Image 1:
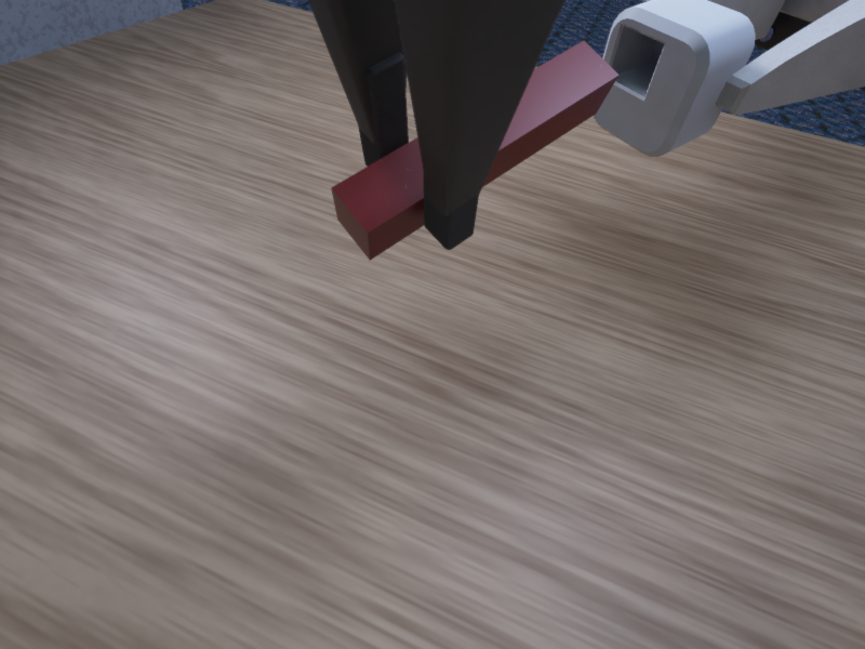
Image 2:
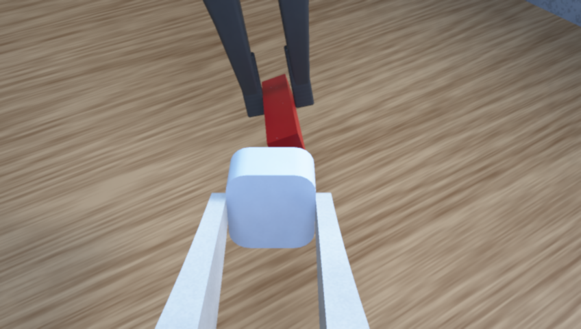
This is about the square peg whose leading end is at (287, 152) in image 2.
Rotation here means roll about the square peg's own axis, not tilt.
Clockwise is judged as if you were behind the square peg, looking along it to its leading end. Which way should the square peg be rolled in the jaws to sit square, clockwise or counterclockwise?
counterclockwise
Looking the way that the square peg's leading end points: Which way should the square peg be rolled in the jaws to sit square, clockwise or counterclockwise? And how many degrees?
counterclockwise, 8.4 deg
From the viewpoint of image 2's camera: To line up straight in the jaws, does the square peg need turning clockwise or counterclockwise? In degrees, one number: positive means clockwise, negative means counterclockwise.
8.4
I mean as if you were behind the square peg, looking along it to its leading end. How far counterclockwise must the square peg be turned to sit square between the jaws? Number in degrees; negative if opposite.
8.4
